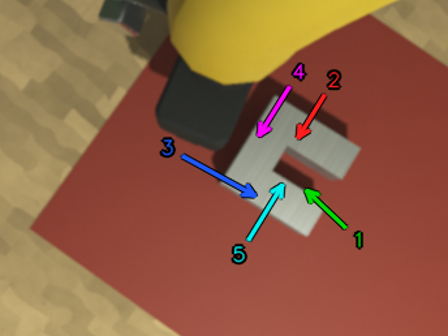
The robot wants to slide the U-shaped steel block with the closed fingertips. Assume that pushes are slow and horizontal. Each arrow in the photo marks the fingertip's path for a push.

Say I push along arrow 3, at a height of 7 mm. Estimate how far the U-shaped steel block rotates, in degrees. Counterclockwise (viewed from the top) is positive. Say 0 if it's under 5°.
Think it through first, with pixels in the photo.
The push goes from [183, 156] to [254, 195].
In the photo, it goes mostly right.
The center of mass is at [283, 164].
The push's line passes below the center of mass.
Pushing right, below the center of mass, turns it counterclockwise.
Answer: 25
